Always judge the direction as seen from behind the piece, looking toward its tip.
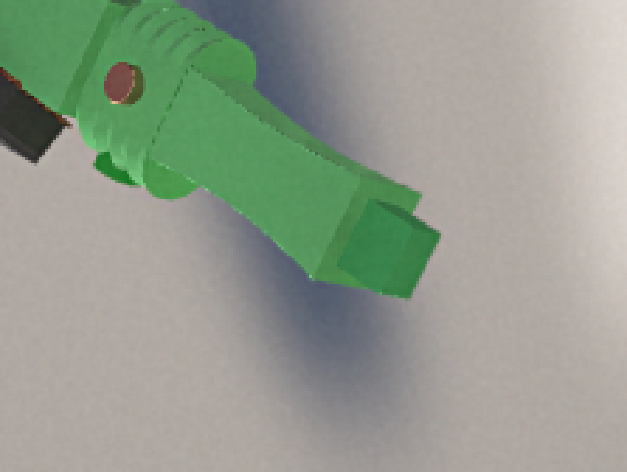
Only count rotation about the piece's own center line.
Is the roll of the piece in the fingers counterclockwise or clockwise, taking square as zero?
clockwise
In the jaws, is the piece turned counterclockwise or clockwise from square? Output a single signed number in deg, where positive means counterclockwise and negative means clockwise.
-18
